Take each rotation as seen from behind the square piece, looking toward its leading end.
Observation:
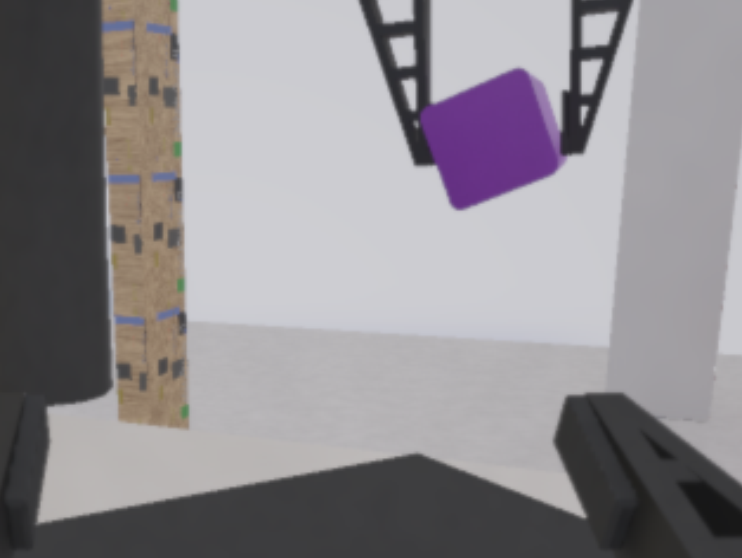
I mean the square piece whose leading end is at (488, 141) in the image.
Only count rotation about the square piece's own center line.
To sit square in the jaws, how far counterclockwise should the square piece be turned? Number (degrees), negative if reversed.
18
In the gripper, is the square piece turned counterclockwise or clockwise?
Clockwise
